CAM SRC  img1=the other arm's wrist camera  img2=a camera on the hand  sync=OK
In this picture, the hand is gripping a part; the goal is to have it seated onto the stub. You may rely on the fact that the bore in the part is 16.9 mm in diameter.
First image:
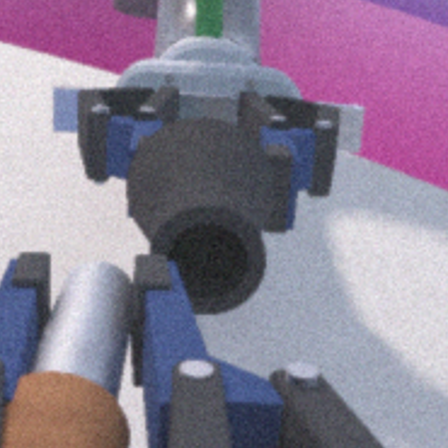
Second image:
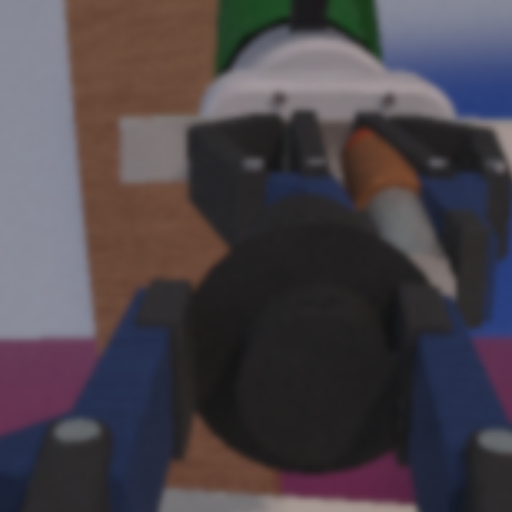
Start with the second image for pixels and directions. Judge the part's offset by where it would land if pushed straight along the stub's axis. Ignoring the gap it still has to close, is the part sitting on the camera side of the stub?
Yes
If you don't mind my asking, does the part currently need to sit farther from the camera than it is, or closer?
farther
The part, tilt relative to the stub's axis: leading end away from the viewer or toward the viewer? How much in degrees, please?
Away, 1.2°
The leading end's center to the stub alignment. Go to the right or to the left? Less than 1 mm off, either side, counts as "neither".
Right
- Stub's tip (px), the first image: [98, 296]
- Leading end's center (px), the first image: [207, 262]
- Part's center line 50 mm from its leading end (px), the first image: [201, 190]
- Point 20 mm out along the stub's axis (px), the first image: [108, 261]
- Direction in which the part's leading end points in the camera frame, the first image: [-0.12, 0.46, -0.88]
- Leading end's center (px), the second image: [306, 255]
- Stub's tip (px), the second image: [416, 291]
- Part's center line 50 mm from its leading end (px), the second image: [314, 354]
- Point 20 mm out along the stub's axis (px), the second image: [428, 330]
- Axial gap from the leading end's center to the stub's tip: 3.0 mm
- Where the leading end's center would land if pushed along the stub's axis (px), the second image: [306, 250]
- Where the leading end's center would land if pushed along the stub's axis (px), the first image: [207, 267]
